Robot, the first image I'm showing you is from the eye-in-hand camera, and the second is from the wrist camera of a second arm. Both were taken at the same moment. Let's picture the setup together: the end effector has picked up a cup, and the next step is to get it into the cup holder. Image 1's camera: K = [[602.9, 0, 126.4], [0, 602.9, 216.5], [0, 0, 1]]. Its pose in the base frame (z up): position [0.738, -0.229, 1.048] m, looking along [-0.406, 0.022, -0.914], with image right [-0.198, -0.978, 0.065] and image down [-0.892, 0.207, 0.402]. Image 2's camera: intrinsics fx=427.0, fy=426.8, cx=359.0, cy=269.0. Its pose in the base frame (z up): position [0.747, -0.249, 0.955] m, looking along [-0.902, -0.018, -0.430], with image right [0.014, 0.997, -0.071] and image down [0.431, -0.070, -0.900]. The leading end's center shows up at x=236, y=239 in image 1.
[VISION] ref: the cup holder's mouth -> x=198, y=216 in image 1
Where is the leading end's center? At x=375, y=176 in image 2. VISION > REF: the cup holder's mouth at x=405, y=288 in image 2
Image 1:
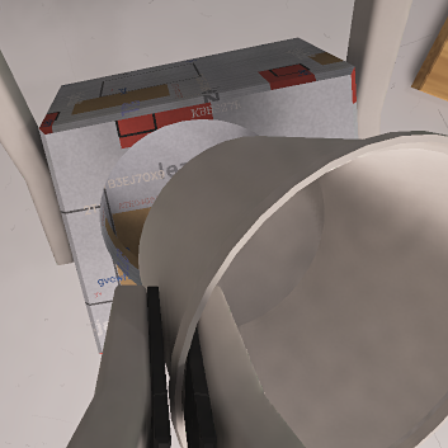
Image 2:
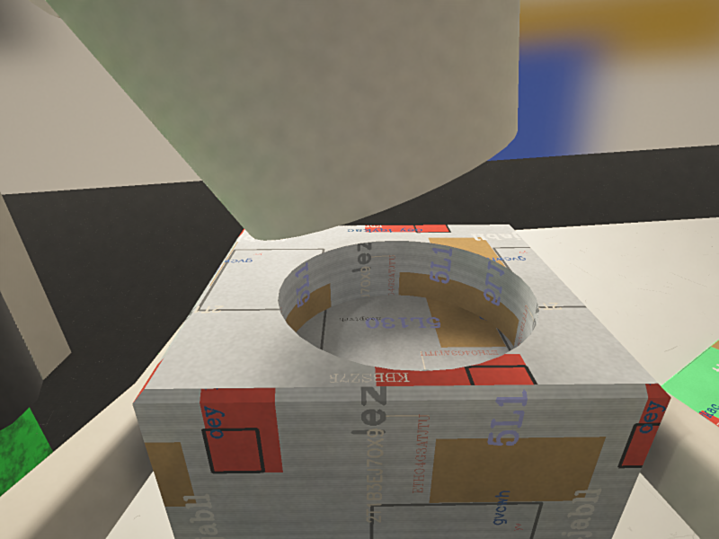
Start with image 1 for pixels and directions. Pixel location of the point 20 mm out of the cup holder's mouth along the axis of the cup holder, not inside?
x=208, y=254
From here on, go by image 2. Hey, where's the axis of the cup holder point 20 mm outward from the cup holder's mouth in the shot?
x=410, y=185
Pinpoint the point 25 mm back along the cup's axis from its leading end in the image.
x=313, y=9
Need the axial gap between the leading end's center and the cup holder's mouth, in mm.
22.5 mm
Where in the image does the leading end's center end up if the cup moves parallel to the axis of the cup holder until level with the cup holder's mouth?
x=374, y=298
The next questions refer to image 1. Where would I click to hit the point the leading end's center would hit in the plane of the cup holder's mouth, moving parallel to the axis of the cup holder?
x=221, y=198
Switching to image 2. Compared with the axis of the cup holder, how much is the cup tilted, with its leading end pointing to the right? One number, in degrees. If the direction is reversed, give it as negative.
22
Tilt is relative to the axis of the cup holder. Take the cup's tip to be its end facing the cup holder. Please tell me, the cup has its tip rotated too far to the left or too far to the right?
Too far to the right.
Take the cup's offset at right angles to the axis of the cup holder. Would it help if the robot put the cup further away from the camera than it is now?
Yes
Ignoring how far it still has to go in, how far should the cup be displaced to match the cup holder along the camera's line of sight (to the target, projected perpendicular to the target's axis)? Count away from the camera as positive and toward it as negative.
+4.1 mm
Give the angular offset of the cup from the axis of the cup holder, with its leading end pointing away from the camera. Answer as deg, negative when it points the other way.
-2
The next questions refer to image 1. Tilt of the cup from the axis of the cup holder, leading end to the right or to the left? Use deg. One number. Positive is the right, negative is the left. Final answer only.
-21
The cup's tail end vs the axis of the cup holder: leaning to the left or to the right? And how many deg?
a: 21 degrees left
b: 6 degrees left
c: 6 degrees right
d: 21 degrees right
d
